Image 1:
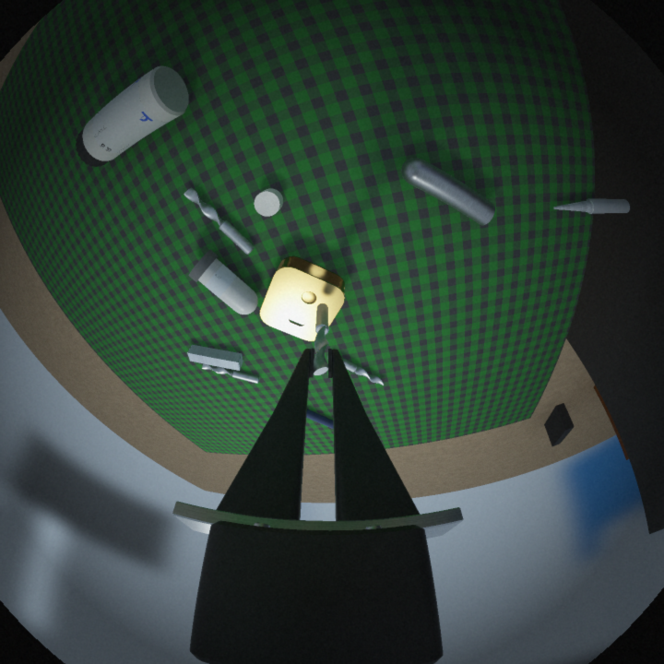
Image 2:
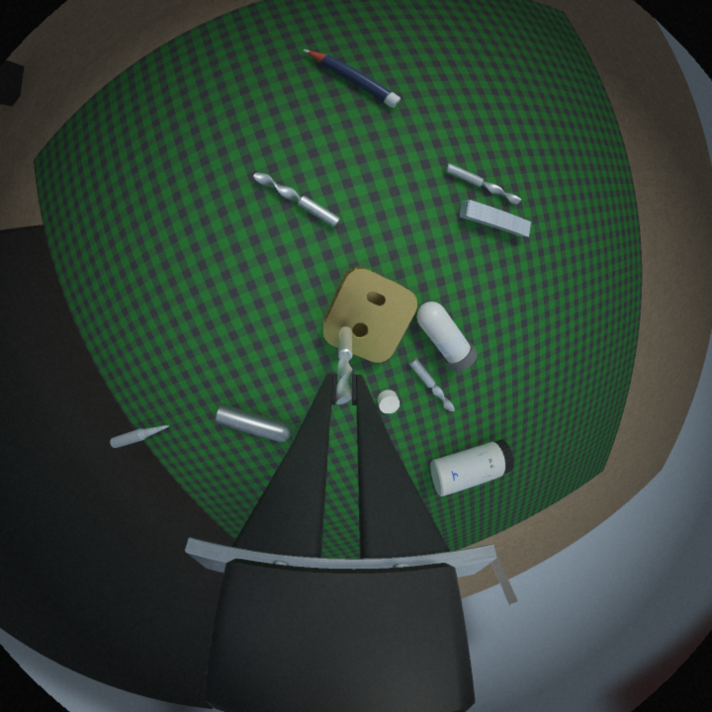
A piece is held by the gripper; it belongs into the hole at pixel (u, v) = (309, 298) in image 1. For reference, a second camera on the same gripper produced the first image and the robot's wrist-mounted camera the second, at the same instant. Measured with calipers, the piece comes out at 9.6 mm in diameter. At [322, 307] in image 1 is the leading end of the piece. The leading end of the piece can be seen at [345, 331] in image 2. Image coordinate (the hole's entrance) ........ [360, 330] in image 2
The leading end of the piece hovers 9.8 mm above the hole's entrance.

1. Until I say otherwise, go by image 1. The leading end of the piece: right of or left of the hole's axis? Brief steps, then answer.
Leading end at [322, 307], hole at [309, 298]
Gap along the axis ≈ 9.8 mm
Pushed straight in, it lands at [323, 301]
Its miss has a component of 14.9 px right
Scale that way ≈ 1.16 px/mm
Offset = 14.9 / 1.16 = 12.8 mm
Final answer: Right

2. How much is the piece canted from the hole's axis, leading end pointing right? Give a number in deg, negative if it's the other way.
-3

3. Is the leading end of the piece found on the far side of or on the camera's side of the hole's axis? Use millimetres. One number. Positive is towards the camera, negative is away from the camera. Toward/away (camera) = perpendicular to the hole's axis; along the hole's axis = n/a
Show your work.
Image 1: leading end at [322, 307], hole at [309, 298]
Image 2: leading end at [345, 331], hole at [360, 330]
Let g be the gap along the axis, d the offset away from image 1's camera, and s the offset to the right in image 1
s ≈ 12.8 mm
In image 1 it looks 5.4 mm out along the axis: 0.57 g + 0.82 d - 0.04 s = 5.4
In image 2 it looks -3.2 mm out along the axis: 0.33 g - 0.81 d - 0.48 s = -3.2
Solving: g = 9.8 mm, d = 0.4 mm
Final answer: -0.4

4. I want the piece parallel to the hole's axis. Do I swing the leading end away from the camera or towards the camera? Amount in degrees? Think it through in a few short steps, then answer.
If it were straight, the piece would be seen about 36° from end-on
It's seen about 27° from end-on
Its rear end leans 36 - 27 = 9° towards the camera, so its leading end points away from the camera
Final answer: 9 degrees towards
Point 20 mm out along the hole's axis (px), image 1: [305, 311]
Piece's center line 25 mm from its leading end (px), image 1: [322, 322]
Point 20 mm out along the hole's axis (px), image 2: [363, 338]
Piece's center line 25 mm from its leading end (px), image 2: [345, 347]
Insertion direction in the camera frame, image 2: [-0.08, -0.39, 0.92]
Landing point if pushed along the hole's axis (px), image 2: [344, 327]
